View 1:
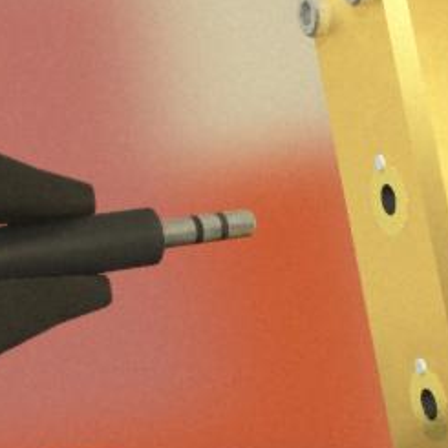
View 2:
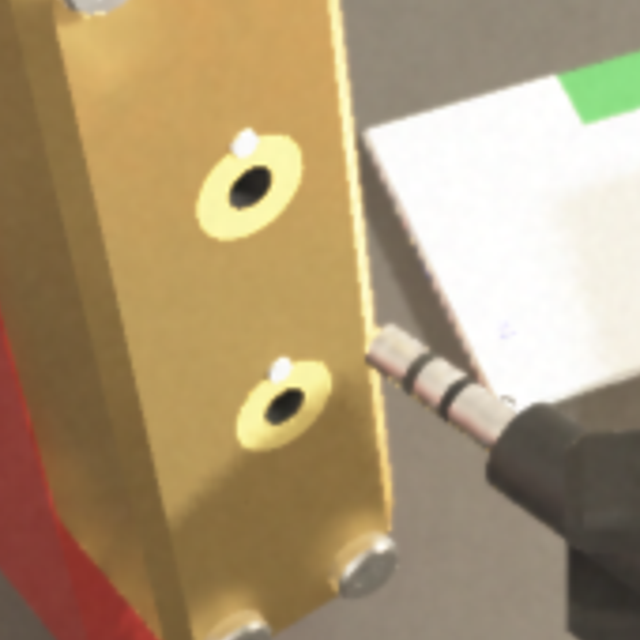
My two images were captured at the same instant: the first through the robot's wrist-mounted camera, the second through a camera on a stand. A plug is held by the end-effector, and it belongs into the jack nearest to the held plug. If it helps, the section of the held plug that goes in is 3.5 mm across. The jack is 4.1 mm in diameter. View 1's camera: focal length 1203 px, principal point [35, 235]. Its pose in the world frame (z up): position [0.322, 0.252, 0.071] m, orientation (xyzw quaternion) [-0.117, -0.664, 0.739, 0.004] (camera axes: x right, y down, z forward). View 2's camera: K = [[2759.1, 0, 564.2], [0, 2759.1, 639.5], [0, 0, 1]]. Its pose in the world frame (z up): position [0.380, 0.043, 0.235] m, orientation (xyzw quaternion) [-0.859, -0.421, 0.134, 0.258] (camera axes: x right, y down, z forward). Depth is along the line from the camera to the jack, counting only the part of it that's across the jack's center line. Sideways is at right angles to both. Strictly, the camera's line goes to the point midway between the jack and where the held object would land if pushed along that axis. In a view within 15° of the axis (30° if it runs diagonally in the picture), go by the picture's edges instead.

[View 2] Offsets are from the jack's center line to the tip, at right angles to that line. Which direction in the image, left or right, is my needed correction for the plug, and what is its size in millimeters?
Right, 1.1 mm
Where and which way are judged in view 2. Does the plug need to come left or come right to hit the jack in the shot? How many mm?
Right, 1.1 mm
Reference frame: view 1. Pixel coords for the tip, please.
[250, 222]
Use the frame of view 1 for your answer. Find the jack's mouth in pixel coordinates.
[388, 199]
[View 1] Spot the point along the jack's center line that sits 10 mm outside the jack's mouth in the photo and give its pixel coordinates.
[315, 211]
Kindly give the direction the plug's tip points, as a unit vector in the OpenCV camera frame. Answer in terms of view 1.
[0.93, -0.13, 0.35]
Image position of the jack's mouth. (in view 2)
[250, 187]
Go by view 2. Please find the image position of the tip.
[377, 342]
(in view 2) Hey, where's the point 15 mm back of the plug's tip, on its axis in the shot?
[530, 451]
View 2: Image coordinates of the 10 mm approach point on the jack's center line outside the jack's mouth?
[326, 266]
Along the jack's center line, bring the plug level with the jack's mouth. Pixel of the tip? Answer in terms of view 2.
[236, 195]
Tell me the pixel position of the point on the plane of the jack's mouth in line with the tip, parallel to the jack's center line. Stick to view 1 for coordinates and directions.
[384, 201]
